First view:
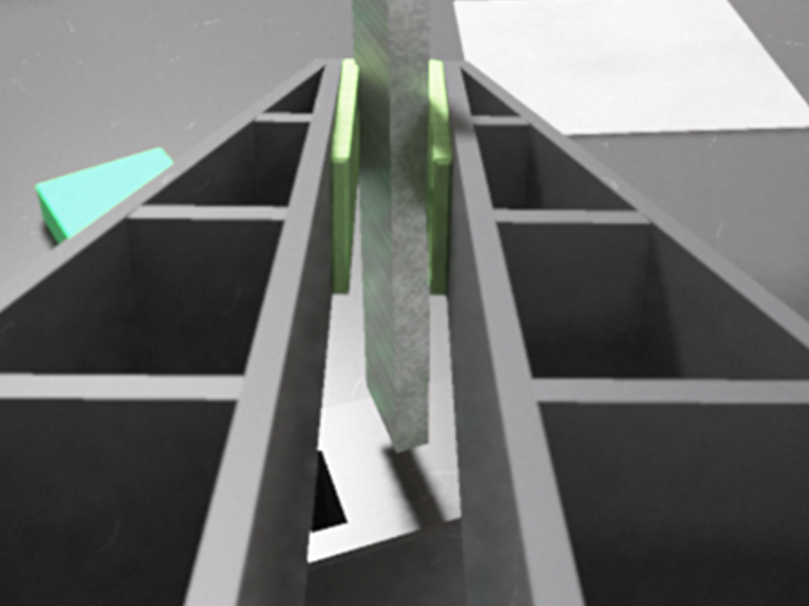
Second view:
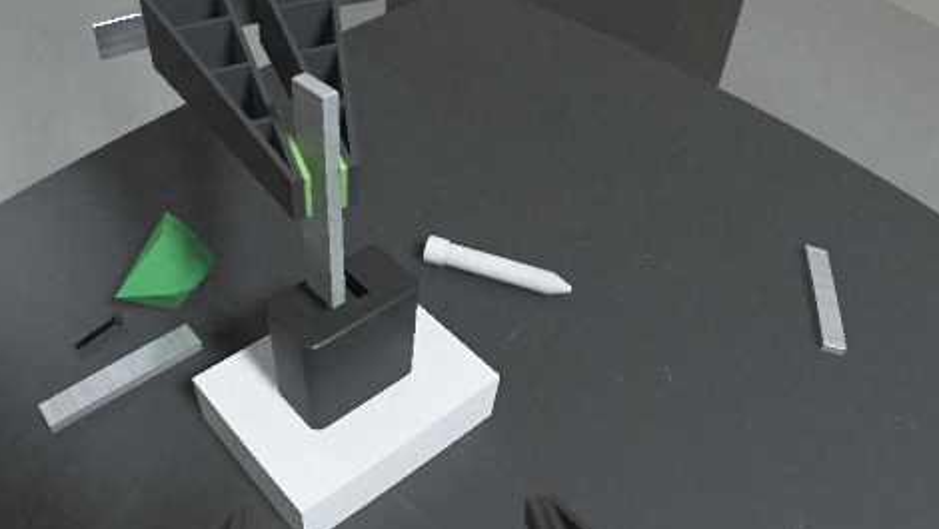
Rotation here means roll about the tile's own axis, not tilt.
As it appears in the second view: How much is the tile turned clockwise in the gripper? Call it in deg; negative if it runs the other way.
-19
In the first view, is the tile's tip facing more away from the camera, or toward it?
Away
